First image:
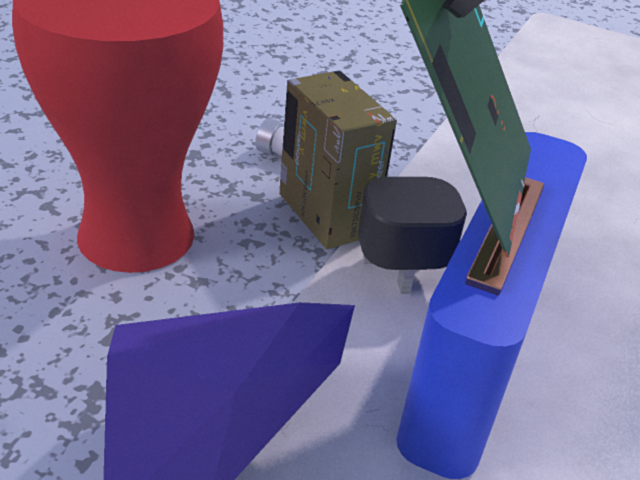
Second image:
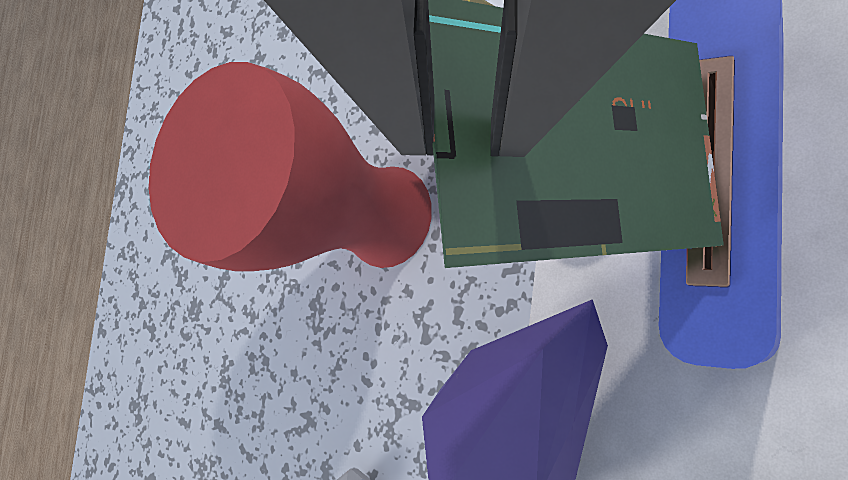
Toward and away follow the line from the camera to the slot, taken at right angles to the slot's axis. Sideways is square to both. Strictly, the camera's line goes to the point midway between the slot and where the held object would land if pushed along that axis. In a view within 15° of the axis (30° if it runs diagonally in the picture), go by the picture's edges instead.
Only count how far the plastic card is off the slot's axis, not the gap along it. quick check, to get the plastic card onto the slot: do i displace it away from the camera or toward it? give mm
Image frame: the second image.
toward the camera, 4 mm
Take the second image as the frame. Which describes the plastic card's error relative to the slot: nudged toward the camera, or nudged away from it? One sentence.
It's nudged away from the camera.
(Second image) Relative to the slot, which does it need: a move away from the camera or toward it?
toward
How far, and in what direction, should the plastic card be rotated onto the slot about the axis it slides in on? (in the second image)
5.2 degrees clockwise
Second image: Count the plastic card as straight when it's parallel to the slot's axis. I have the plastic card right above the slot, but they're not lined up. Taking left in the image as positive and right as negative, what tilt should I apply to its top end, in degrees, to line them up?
-30.6°
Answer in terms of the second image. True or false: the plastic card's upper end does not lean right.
true
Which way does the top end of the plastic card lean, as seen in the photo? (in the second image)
Left
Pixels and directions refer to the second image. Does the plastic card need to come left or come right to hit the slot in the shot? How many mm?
Left, 2 mm
